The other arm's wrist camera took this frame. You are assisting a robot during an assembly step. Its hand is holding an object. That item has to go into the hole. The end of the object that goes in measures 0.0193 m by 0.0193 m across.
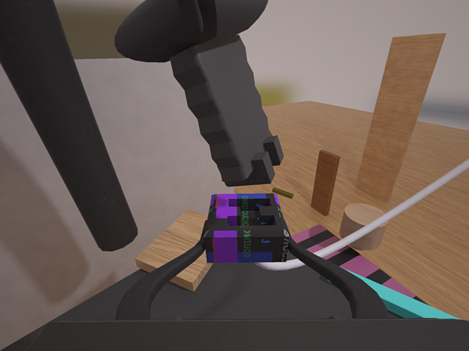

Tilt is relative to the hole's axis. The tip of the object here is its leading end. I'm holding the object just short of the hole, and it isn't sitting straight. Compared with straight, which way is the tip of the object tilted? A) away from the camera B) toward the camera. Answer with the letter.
A

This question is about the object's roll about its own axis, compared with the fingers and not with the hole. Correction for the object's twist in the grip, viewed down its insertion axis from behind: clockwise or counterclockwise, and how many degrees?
Counterclockwise 25°

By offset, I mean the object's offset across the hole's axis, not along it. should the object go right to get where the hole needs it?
no

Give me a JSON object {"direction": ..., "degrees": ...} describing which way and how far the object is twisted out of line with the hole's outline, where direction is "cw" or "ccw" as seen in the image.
{"direction": "cw", "degrees": 25}

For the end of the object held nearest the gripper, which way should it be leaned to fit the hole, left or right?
right
